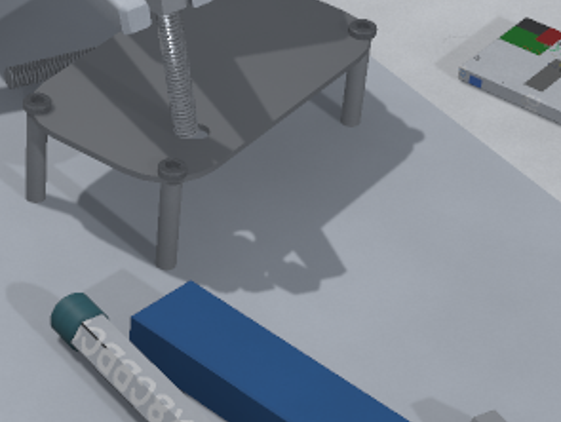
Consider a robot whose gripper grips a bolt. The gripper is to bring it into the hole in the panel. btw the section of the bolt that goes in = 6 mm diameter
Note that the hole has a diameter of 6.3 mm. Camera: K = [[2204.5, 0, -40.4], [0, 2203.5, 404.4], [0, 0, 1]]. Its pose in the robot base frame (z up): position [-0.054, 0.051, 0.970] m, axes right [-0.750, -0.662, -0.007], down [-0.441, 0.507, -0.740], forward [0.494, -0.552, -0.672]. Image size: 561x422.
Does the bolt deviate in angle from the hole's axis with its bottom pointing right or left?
Right
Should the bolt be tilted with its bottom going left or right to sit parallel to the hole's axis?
Left
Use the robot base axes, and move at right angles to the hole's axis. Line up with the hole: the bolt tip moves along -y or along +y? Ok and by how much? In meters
0.0023 m -y
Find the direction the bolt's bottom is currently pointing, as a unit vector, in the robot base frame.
[-0.09, -0.18, -0.98]
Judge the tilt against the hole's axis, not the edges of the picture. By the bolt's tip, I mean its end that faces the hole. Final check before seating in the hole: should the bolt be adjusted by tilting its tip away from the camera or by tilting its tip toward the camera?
It should be adjusted by tilting its tip 5.7° toward the camera.
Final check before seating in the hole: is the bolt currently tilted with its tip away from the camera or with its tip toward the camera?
It is tilted with its tip 5.7° away from the camera.
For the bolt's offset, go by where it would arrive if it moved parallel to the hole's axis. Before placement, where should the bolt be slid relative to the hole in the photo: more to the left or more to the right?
It should be slid more to the right.
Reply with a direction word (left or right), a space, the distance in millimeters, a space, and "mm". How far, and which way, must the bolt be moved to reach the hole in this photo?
right 2.3 mm
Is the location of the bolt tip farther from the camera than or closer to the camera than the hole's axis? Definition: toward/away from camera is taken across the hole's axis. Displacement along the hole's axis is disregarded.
Closer
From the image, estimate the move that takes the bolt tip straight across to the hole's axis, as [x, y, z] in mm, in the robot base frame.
[-1.2, -2.3, 0.0]
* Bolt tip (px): (186,131)
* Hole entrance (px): (196,131)
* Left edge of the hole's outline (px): (183,130)
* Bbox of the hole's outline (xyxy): [183, 123, 210, 139]
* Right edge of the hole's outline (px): (210,132)
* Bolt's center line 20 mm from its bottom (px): (176,64)
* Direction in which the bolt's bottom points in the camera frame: [0.19, 0.67, 0.71]
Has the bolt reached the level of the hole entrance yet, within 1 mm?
Yes
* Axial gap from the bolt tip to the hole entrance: 0.0007 m
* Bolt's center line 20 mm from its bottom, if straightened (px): (192,58)
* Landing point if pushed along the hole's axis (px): (186,133)
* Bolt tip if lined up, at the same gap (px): (196,128)
